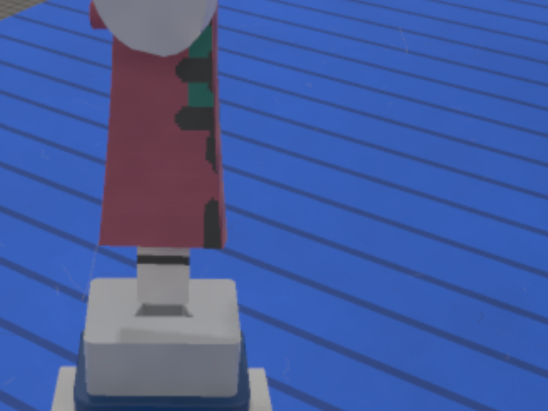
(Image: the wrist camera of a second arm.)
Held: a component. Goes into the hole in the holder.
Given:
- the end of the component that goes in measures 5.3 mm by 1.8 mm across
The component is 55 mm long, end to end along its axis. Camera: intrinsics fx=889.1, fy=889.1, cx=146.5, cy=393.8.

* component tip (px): x=163, y=301
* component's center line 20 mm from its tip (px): x=165, y=93
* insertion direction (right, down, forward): [0.00, 0.77, 0.64]
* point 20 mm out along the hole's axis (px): x=164, y=133
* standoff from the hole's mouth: 4.0 mm
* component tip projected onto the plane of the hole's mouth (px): x=163, y=333
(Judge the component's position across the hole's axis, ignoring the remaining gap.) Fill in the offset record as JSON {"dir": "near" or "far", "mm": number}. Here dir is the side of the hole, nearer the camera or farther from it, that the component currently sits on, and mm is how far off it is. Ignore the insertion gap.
{"dir": "near", "mm": 4.4}
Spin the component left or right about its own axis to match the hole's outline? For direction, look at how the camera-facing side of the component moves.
right
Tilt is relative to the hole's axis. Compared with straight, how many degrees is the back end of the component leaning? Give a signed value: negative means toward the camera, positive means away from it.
+21°
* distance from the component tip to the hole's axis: 4.4 mm
